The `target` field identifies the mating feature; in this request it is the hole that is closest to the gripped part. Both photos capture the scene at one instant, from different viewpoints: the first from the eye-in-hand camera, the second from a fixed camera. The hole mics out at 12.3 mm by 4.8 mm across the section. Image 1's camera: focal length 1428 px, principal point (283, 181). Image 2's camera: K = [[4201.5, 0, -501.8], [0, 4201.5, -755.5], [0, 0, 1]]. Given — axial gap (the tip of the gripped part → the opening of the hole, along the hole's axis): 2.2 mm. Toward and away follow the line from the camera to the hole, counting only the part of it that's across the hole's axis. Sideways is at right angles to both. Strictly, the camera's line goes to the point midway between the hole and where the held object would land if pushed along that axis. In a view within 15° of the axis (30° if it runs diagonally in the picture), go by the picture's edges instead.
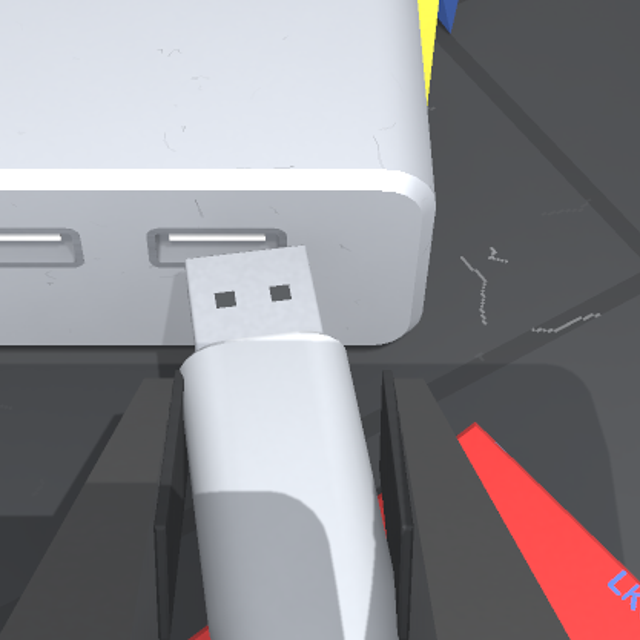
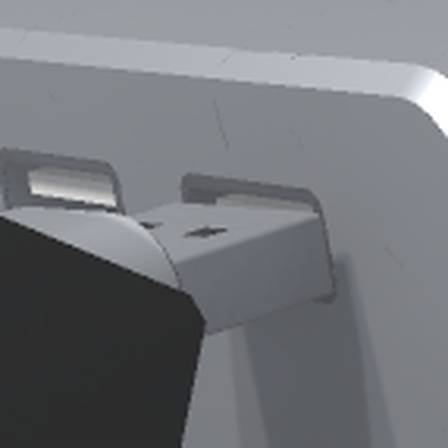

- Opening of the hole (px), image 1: (217, 248)
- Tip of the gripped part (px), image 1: (245, 264)
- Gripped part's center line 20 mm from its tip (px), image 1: (274, 437)
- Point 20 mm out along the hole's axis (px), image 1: (210, 422)
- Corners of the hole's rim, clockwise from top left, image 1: (154, 233), (278, 233), (278, 262), (157, 262)
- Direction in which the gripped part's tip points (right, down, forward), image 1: [-0.15, -0.74, 0.66]
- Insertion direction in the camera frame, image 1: [0.00, -0.76, 0.65]
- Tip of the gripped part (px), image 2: (254, 246)
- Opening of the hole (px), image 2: (257, 236)
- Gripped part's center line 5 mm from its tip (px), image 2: (188, 267)
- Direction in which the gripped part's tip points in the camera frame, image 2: [0.82, -0.10, 0.56]
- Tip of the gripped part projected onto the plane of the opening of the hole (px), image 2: (286, 236)
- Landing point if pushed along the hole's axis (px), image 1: (246, 246)

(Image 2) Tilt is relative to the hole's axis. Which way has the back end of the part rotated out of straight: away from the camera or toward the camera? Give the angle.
Toward the camera, 9°

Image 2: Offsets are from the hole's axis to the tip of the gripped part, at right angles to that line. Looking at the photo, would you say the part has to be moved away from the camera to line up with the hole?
Yes

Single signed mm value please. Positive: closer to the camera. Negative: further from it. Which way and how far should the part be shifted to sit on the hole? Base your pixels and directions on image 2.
-3
